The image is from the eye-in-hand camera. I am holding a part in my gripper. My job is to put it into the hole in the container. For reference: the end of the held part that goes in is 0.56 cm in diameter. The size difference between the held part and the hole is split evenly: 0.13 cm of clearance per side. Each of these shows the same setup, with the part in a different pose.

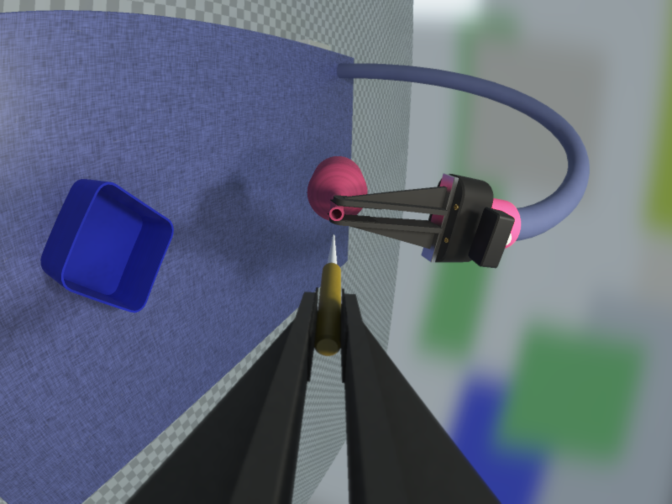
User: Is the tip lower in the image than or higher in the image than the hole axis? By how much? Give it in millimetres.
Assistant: higher, 1 mm
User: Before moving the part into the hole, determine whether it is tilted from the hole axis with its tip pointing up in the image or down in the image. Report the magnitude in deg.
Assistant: up, 1°

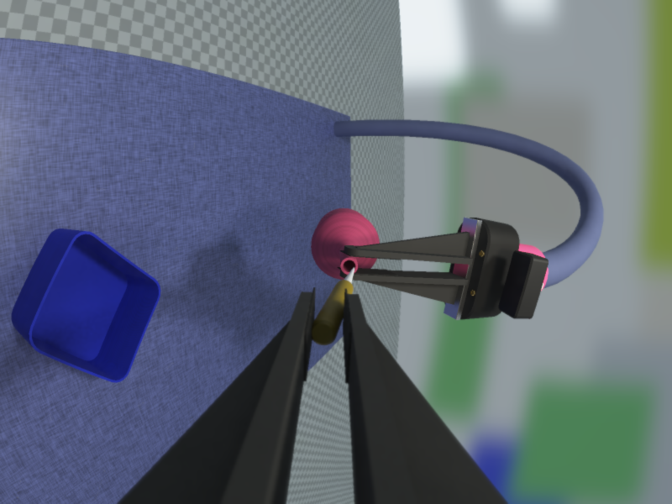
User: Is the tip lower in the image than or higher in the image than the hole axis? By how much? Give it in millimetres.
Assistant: lower, 1 mm
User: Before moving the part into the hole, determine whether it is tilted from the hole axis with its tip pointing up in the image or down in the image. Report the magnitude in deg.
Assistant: down, 2°

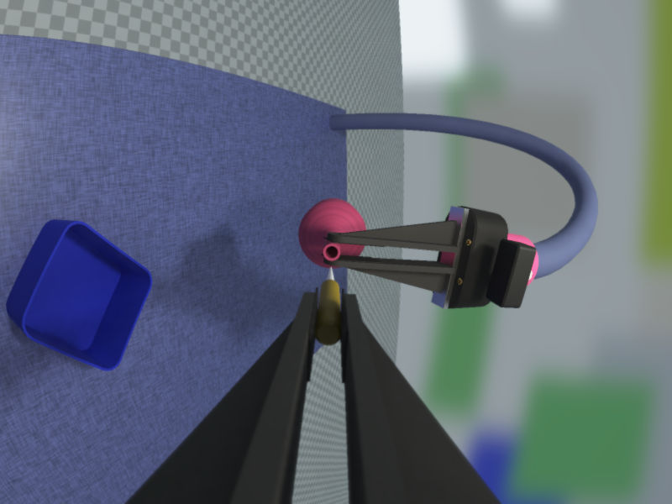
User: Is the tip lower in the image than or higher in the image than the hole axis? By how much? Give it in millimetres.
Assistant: lower, 9 mm
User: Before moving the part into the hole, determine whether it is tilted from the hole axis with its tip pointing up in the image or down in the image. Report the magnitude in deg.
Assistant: down, 2°

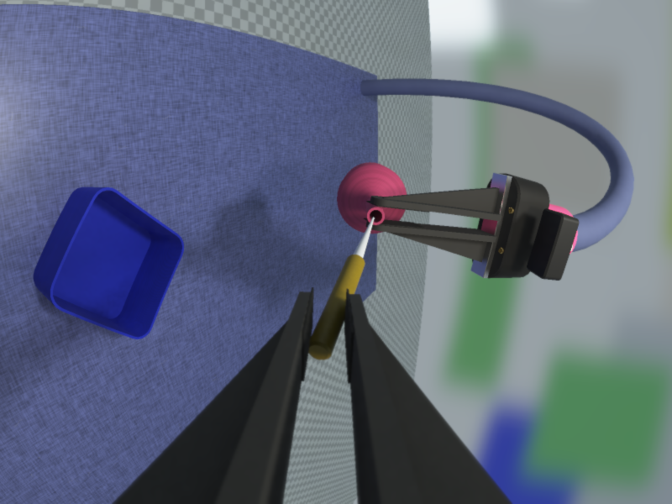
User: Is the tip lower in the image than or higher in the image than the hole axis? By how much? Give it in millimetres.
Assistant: 0 mm
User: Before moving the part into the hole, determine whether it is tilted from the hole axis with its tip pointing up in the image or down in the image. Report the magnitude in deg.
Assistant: up, 14°

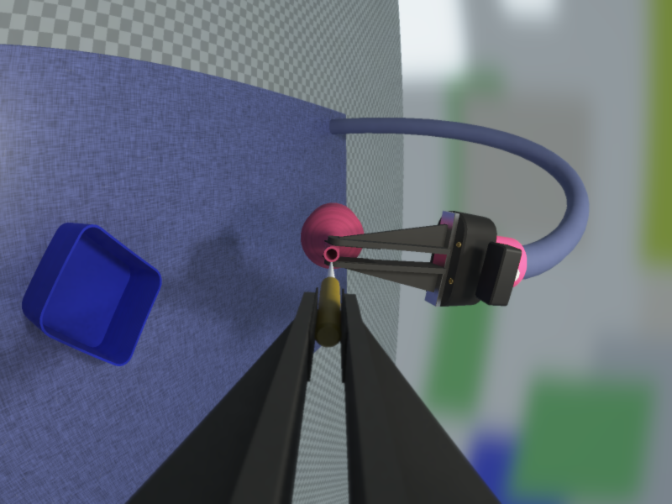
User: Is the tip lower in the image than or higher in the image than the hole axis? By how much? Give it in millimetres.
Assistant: 0 mm
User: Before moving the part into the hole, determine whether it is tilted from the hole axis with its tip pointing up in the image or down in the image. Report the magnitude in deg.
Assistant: 0°

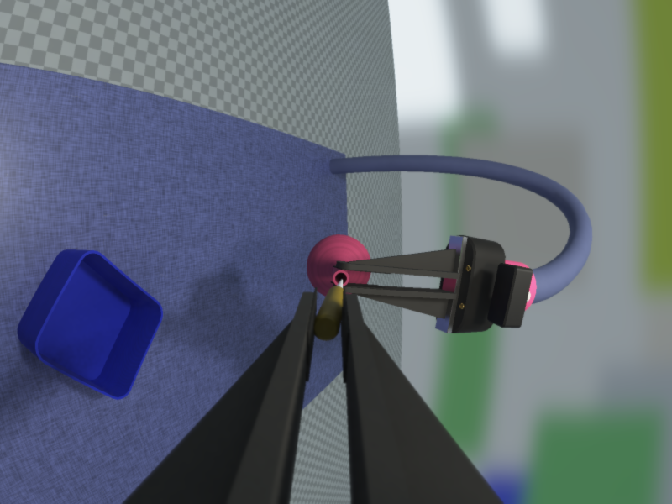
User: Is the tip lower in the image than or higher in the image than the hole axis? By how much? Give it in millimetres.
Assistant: higher, 1 mm
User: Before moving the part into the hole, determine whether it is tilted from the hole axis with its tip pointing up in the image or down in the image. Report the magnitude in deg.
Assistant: 0°

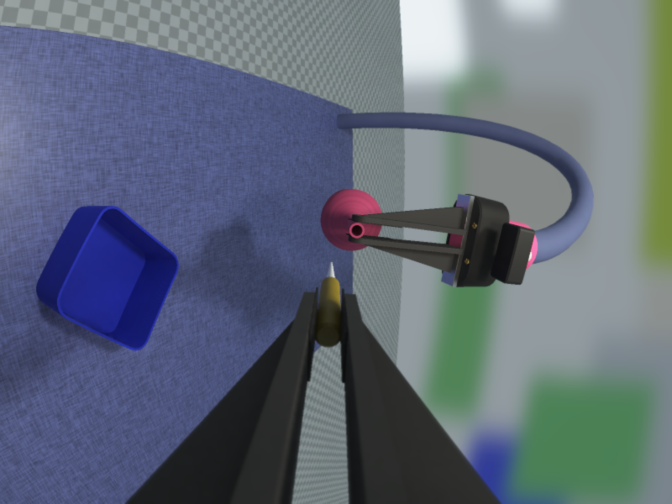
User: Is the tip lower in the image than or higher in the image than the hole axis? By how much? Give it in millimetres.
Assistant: lower, 16 mm
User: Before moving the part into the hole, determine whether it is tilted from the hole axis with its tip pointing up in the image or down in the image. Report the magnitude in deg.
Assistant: 0°

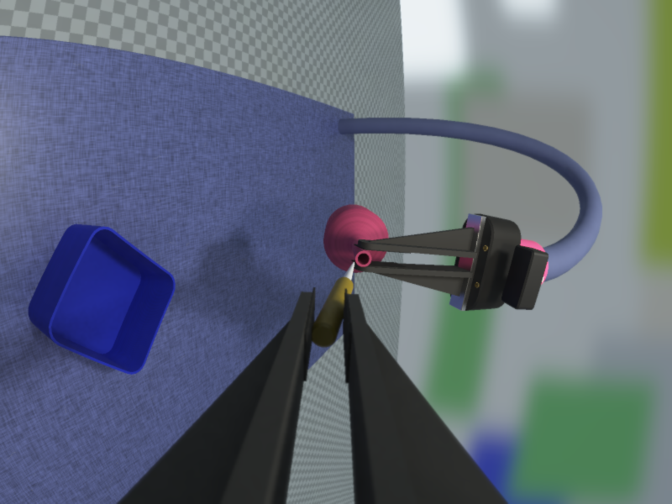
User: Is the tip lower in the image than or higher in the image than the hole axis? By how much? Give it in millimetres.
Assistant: higher, 1 mm
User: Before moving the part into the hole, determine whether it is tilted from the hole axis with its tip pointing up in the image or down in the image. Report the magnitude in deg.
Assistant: 0°
